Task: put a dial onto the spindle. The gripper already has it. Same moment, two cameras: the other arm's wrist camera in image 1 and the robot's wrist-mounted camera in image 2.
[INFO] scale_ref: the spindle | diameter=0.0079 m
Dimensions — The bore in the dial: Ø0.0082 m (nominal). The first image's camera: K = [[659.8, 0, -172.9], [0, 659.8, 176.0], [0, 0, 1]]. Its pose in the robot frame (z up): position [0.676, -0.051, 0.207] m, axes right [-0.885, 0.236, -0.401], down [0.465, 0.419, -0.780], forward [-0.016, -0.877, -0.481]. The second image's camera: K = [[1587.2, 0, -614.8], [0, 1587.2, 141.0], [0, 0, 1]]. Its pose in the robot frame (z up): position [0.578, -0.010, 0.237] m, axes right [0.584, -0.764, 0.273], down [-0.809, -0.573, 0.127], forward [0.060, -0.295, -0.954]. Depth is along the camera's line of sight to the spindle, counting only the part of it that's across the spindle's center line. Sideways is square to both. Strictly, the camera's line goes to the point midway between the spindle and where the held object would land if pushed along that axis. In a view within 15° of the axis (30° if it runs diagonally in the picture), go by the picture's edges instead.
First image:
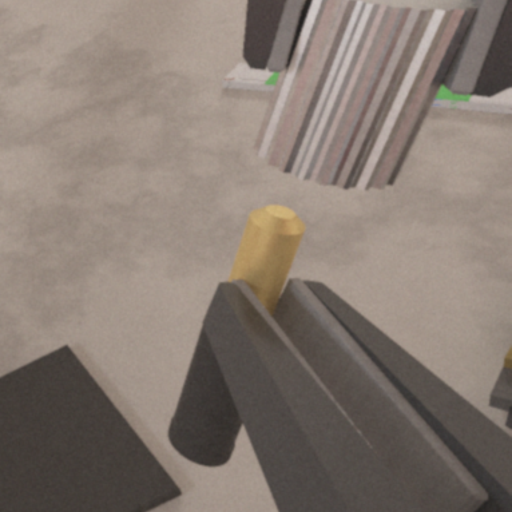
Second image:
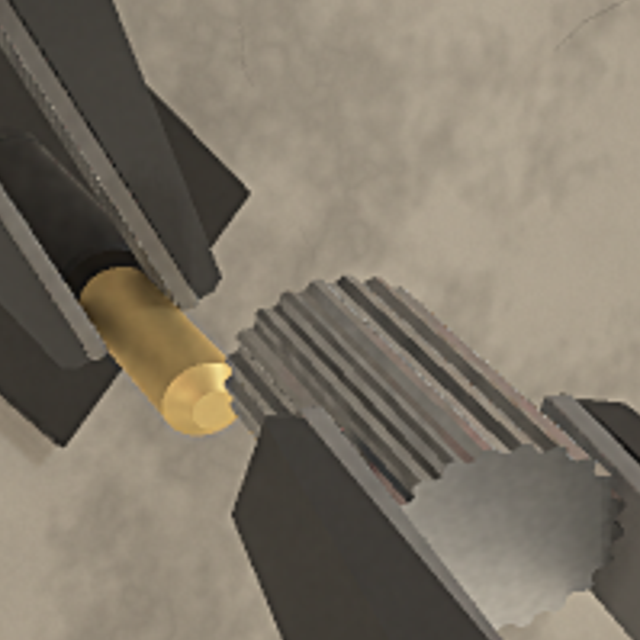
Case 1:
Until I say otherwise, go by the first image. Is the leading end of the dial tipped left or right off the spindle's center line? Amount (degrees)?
Left, 1.4°
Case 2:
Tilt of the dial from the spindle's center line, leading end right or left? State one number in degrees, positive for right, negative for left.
-1.4
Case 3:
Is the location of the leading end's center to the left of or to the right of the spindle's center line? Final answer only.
Right
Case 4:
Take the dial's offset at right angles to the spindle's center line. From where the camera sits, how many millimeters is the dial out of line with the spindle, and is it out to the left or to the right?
2.7 mm, to the right
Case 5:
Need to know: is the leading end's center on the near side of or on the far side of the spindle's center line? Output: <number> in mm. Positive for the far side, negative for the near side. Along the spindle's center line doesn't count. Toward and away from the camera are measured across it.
-14.7
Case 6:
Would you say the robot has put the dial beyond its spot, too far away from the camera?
No
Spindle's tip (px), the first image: [280, 211]
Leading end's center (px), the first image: [321, 161]
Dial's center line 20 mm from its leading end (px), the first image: [382, 12]
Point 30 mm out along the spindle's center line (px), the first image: [344, 31]
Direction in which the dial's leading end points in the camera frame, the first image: [-0.01, 0.88, 0.48]
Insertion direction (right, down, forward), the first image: [0.04, 0.87, 0.49]
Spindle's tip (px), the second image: [214, 410]
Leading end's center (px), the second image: [327, 362]
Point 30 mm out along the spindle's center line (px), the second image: [406, 625]
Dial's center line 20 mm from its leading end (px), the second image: [478, 521]
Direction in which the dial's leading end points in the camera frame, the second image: [0.03, -0.42, 0.91]
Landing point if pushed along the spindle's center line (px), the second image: [226, 267]
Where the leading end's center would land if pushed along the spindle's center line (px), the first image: [284, 261]
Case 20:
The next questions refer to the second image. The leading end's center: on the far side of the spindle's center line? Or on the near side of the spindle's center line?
Near side
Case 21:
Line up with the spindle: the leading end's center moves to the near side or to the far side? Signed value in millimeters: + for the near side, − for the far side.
-11.6
